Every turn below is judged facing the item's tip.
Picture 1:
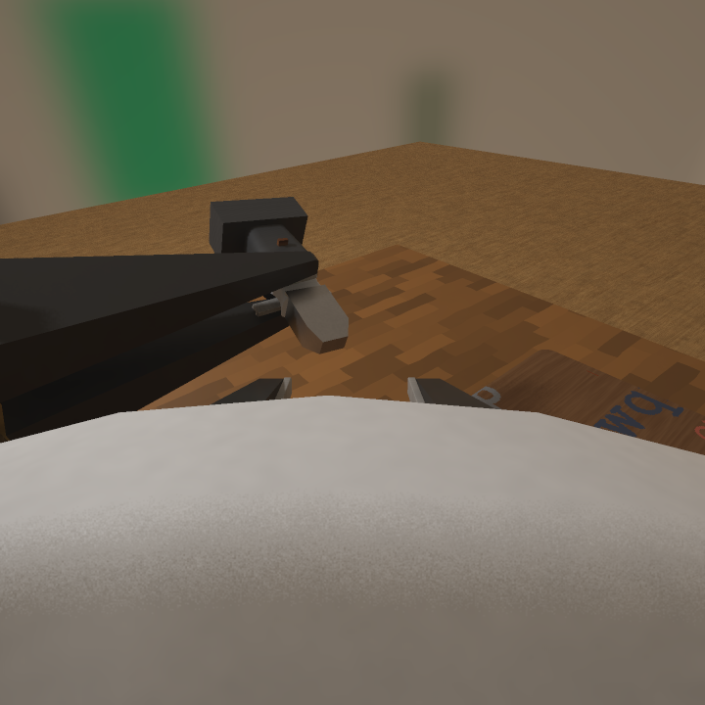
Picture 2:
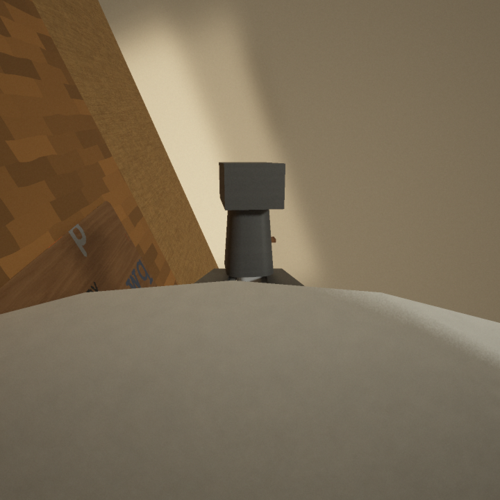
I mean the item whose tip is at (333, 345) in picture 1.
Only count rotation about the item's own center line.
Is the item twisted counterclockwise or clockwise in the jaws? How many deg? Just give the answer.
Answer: 8 deg clockwise
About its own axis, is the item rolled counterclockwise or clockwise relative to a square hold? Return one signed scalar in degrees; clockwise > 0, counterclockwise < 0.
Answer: +8
